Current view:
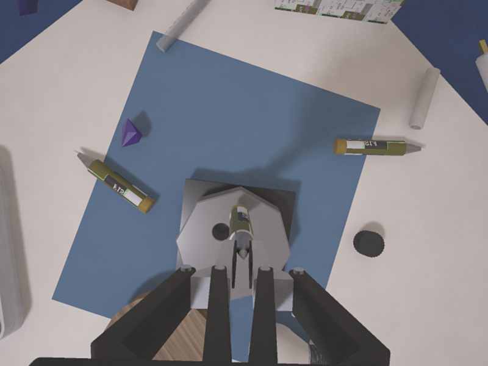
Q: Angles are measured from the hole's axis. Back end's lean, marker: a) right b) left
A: a
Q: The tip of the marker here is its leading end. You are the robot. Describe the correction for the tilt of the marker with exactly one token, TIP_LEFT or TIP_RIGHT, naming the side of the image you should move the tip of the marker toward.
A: TIP_RIGHT
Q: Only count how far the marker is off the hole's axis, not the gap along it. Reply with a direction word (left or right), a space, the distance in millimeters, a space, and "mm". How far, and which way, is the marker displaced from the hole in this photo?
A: right 18 mm
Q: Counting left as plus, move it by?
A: 18 mm
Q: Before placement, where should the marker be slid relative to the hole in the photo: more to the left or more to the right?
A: It should be slid more to the left.
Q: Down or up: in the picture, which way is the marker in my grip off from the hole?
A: up
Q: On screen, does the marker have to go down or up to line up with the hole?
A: Down
